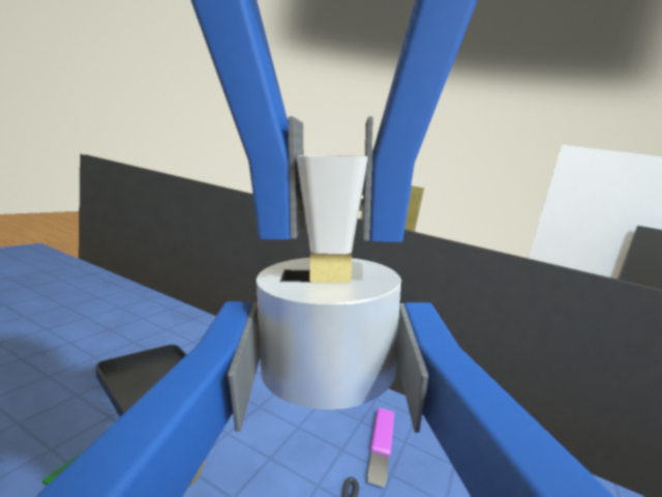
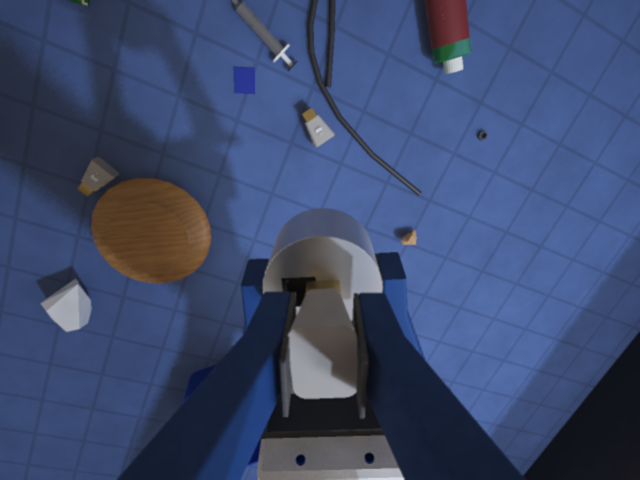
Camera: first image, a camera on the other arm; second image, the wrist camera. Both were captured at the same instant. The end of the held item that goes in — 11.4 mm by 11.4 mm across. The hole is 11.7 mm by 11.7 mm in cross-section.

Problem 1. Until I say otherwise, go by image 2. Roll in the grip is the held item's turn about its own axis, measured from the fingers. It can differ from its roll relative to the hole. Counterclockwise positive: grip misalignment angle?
+3.7°
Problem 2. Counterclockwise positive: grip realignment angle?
-3.7°
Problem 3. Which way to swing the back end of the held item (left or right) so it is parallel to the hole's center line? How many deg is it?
left, 0.2°
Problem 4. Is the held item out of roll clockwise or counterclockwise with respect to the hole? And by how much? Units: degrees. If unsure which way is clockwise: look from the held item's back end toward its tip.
0.0°
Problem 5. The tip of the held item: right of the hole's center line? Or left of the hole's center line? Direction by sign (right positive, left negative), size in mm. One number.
8.7
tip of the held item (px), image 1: (330, 276)
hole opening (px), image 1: (301, 275)
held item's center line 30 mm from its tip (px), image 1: (331, 173)
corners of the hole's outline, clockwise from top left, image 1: (284, 269), (321, 269), (320, 282), (279, 281)
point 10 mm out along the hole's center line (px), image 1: (301, 243)
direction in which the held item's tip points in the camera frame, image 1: [-0.01, 0.97, 0.25]
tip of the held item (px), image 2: (324, 294)
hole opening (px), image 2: (299, 292)
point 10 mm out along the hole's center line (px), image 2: (297, 308)
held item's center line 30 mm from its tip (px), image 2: (323, 351)
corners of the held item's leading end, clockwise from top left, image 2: (307, 281), (338, 279), (340, 306), (310, 307)
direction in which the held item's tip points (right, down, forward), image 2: [0.01, -0.40, 0.92]
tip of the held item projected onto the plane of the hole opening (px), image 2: (324, 293)
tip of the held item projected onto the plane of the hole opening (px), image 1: (330, 276)
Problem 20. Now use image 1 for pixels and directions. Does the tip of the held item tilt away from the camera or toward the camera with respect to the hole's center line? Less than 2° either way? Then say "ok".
ok
